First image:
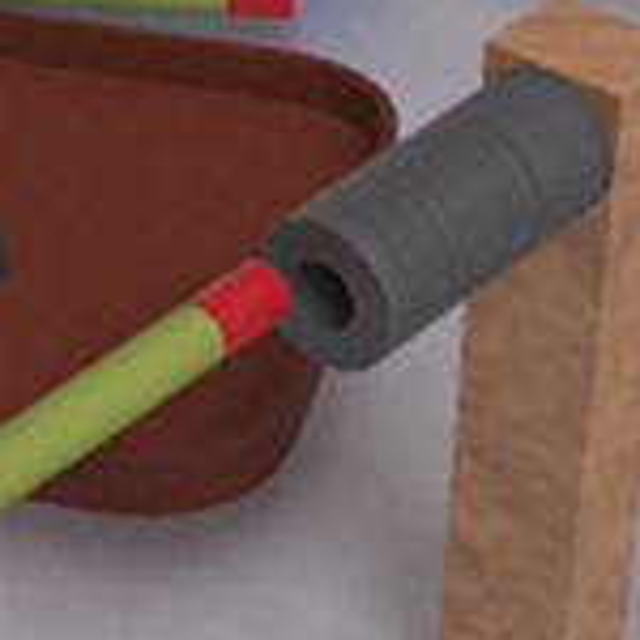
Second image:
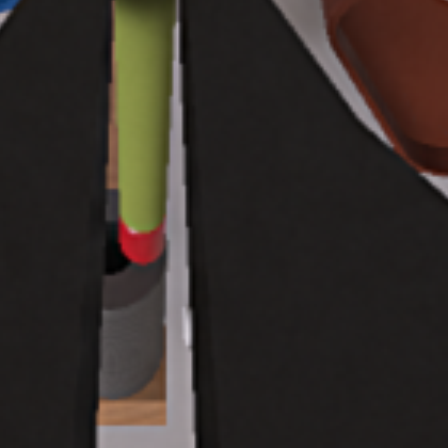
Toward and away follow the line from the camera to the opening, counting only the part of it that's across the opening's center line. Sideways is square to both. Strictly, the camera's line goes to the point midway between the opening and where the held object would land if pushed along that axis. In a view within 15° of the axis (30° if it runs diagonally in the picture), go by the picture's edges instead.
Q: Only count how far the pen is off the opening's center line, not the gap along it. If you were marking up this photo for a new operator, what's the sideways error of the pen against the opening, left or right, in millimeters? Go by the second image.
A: Right, 5.5 mm

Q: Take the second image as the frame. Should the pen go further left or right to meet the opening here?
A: left
